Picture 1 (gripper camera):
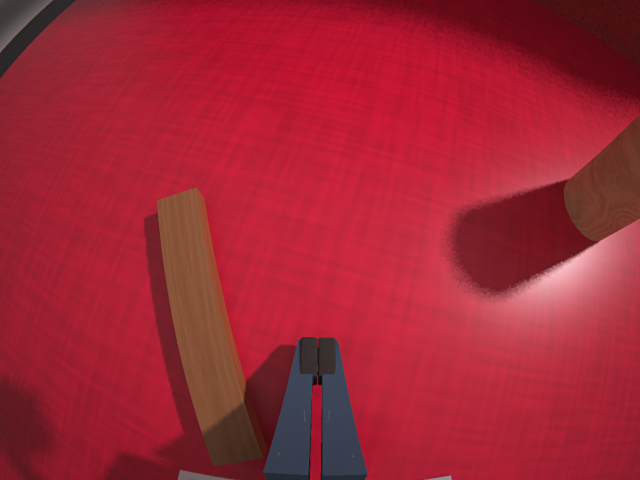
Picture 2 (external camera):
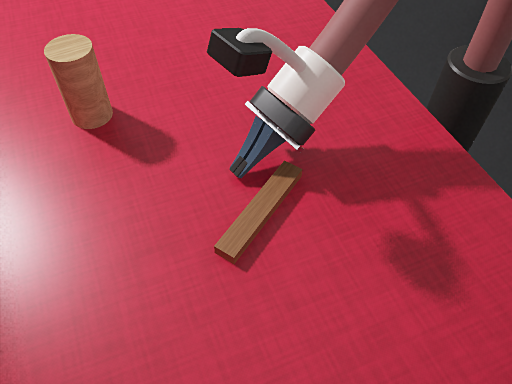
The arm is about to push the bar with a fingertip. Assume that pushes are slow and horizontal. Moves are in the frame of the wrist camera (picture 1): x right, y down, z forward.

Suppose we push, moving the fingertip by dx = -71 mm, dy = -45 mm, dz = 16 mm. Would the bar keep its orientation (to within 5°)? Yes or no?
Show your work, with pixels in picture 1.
The push goes from (318, 342) to (185, 245).
In picture 1, it goes mostly left.
The center of mass is at (201, 321).
The push's line passes above the center of mass.
Pushing left, above the center of mass, turns it counterclockwise.
Answer: No

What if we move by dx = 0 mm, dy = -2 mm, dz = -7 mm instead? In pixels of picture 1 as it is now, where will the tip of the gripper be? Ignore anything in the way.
(318, 343)

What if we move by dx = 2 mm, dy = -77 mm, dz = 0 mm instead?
(323, 176)
